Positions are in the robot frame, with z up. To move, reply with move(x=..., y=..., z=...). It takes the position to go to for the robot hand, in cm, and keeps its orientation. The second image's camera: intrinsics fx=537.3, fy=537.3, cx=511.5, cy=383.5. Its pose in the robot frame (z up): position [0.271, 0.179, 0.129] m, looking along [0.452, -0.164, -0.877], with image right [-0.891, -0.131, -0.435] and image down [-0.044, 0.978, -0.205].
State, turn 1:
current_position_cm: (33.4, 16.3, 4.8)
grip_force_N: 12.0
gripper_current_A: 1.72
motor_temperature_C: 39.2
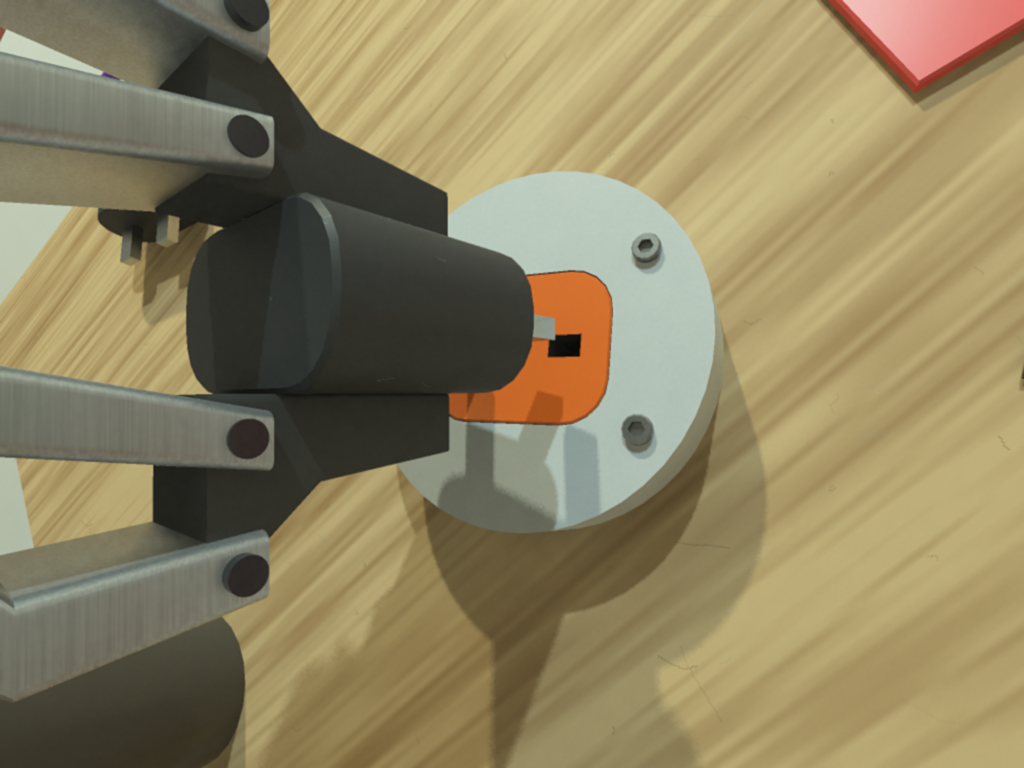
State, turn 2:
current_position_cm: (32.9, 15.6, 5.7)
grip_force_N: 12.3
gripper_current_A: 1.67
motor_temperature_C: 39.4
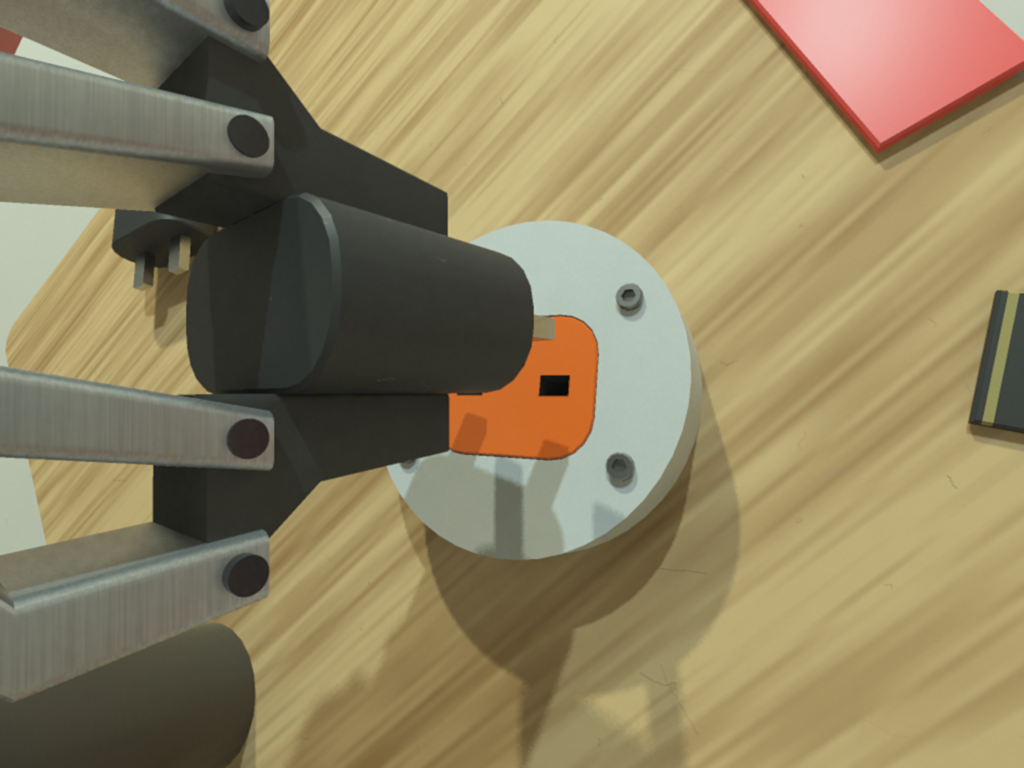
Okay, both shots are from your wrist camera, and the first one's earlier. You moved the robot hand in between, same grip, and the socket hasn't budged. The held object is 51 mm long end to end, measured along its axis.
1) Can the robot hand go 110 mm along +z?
move(x=32.9, y=15.6, z=16.7)

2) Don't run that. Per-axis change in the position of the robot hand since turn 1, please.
(-0.5, -0.7, 0.9)

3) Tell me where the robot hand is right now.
(32.9, 15.6, 5.7)
